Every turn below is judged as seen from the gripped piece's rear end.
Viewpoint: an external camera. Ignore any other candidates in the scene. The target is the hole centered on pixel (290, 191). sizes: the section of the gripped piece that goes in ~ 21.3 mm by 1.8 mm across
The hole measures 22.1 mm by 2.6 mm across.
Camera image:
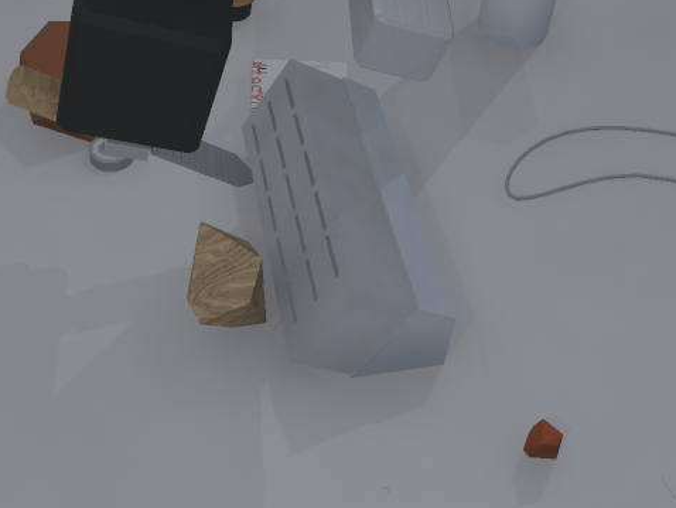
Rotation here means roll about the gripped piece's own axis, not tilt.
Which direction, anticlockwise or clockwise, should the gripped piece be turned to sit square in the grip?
Clockwise
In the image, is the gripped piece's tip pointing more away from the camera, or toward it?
Away
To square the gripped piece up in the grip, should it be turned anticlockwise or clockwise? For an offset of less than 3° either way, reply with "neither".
Clockwise
